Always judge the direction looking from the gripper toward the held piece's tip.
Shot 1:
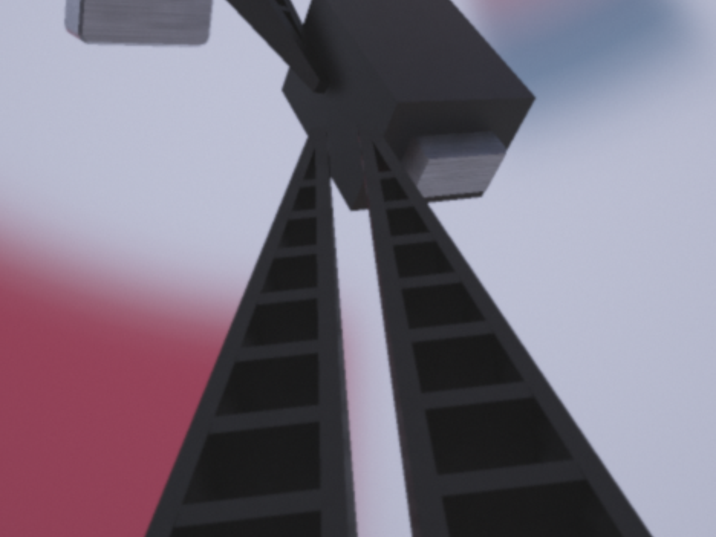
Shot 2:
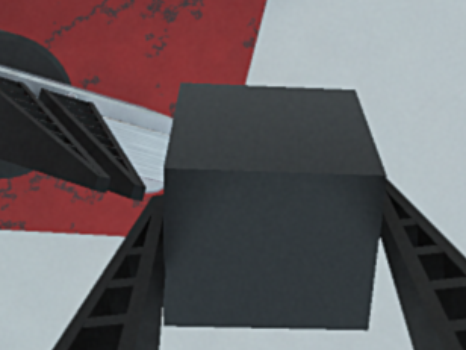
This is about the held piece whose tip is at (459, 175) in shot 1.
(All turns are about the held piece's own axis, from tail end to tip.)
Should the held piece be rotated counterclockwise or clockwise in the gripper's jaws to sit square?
counterclockwise
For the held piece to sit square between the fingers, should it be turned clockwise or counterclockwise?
counterclockwise
